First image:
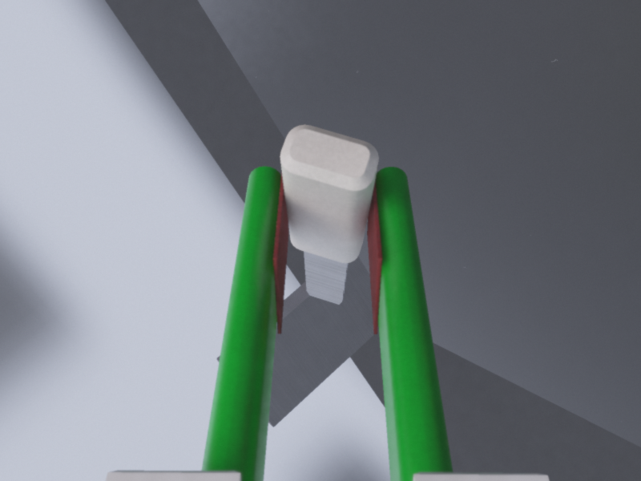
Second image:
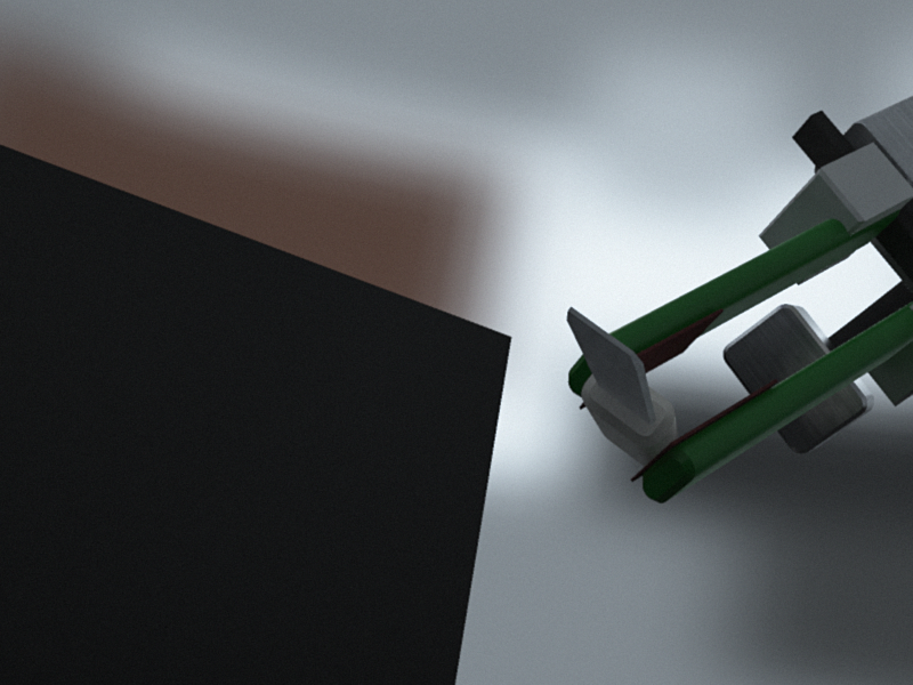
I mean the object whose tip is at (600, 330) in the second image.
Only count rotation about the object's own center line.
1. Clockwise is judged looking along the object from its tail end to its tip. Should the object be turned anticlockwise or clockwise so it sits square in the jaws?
Anticlockwise

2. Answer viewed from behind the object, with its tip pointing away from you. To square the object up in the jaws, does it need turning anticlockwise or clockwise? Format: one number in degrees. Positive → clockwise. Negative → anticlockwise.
-17.4
